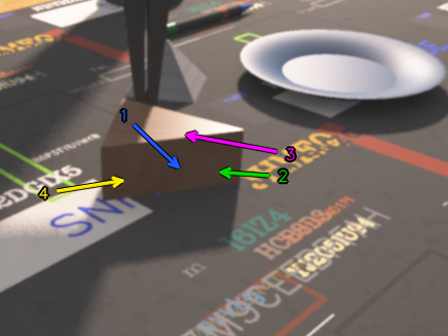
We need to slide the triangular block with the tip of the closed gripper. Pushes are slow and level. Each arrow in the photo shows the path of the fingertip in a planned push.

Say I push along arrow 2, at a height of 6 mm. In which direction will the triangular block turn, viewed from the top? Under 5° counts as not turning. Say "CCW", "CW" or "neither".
neither
